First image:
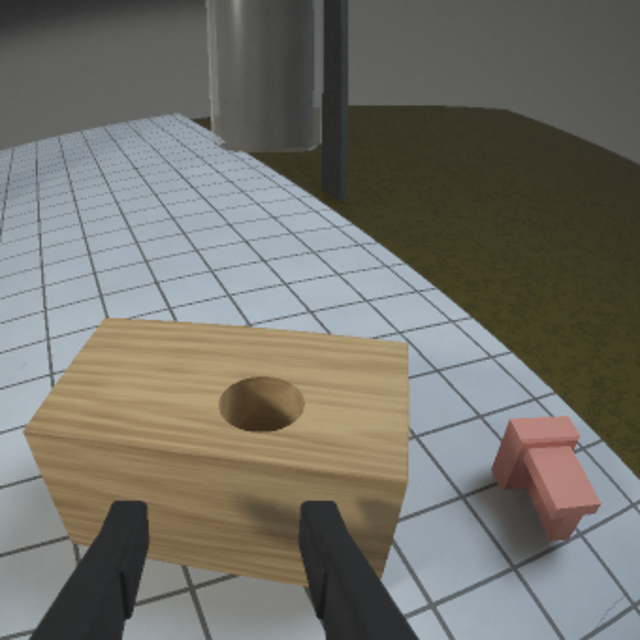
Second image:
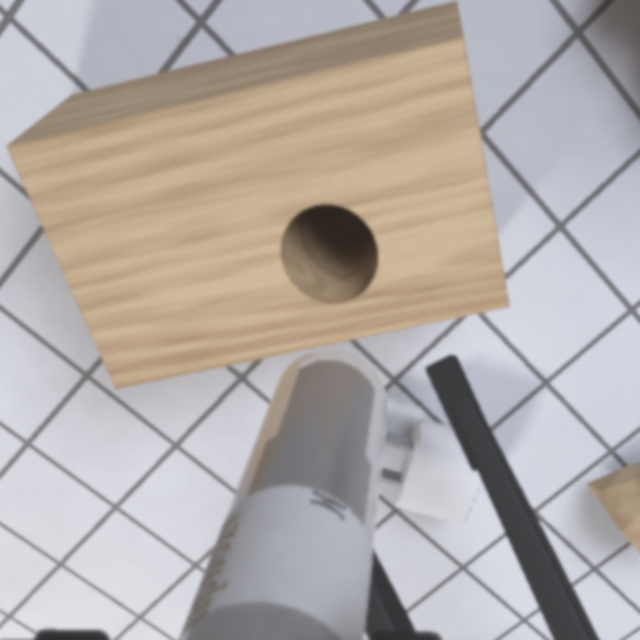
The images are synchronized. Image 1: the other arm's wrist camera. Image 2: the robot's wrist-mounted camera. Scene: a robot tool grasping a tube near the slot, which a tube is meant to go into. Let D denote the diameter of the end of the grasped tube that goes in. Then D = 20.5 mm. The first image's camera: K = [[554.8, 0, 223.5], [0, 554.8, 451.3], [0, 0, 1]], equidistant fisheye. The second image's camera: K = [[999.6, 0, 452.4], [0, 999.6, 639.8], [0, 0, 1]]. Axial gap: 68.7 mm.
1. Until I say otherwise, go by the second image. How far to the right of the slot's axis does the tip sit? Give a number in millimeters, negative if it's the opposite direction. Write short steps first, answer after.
Tip at [331, 403], slot at [329, 255]
Gap along the axis ≈ 68.7 mm
Pushed straight in, it lands at [352, 271]
Its miss has a component of 25.4 px to the right
Scale that way ≈ 4.36 px/mm
Offset = 25.4 / 4.36 = 5.8 mm
Answer: +5.8
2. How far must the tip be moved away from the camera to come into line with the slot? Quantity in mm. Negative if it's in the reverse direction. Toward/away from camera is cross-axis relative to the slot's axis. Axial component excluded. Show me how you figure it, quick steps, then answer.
The second image: tip at [331, 403], slot at [329, 255]
The first image: tip at [266, 145], slot at [261, 402]
Let g be the gap along the axis, d the offset away from the second image's camera, and s the offset to the right in the second image
s ≈ 5.8 mm
In the second image it looks 24.5 mm out along the axis: 0.33 g + 0.94 d - 0.03 s = 24.5
In the first image it looks 48.9 mm out along the axis: 0.76 g - 0.5 d - 0.4 s = 48.9
Solving: g = 68.8 mm, d = 2.1 mm
Answer: -2.1
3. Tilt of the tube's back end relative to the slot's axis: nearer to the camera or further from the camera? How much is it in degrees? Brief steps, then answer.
If it were straight, the tube would be seen about 27° from end-on
It's seen about 21° from end-on
Its back end leans 27 - 21 = 6° nearer to the camera, so its tip points further from the camera
Answer: Nearer, 6 degrees
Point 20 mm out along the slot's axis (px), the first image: [259, 339]
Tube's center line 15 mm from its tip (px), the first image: [265, 69]
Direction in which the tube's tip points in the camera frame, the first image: [0.03, 0.77, 0.64]
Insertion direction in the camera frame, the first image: [0.07, 0.70, 0.71]
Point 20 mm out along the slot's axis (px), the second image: [323, 286]
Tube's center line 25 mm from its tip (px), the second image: [318, 459]
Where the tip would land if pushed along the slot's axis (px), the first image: [273, 416]
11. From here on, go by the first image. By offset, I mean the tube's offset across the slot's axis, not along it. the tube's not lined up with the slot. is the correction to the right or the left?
to the left
